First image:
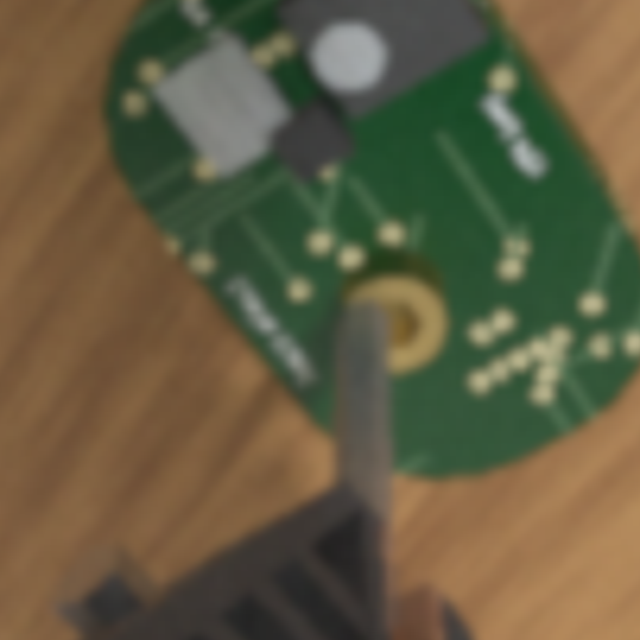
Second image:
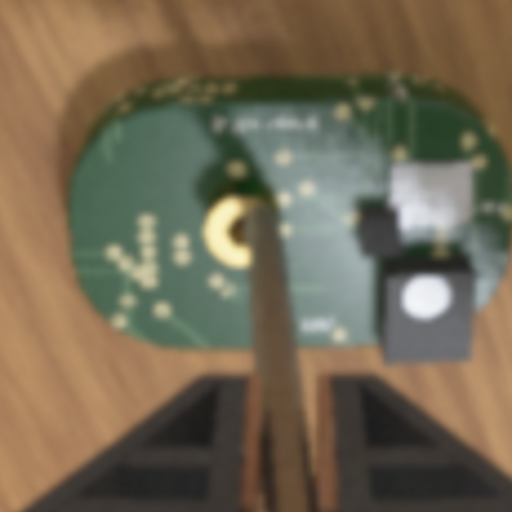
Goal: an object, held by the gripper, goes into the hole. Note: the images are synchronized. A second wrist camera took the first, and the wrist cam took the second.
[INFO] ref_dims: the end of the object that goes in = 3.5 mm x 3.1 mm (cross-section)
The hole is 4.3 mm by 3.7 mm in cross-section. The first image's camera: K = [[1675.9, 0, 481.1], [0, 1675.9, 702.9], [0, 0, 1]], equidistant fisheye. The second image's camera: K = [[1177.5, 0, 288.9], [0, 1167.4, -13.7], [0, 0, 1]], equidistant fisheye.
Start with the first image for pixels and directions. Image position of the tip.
x=362, y=318

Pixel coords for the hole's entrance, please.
x=393, y=325

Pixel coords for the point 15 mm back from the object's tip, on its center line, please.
x=362, y=424

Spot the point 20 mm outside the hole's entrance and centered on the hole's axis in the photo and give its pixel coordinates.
x=394, y=478

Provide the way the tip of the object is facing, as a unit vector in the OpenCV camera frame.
[-0.06, -0.63, 0.77]

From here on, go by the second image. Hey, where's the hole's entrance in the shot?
x=245, y=232

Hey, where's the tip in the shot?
x=262, y=219

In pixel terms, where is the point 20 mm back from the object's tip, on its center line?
x=273, y=329

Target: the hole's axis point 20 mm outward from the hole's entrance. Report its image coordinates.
x=250, y=339

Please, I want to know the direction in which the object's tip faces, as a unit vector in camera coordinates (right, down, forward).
[-0.06, -0.26, 0.96]

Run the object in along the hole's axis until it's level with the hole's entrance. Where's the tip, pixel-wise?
x=262, y=218

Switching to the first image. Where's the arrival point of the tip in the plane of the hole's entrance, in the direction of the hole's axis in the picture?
x=363, y=316

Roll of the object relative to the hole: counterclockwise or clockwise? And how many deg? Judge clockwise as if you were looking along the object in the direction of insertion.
Hard to tell from this view: somewhere between 9° clockwise and 20° counterclockwise. I'd look again from closer, or from another side.

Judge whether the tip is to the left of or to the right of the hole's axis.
left

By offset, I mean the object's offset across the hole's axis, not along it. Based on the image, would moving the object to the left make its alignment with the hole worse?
Yes

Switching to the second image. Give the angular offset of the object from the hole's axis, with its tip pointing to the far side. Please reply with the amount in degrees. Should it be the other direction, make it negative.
-1
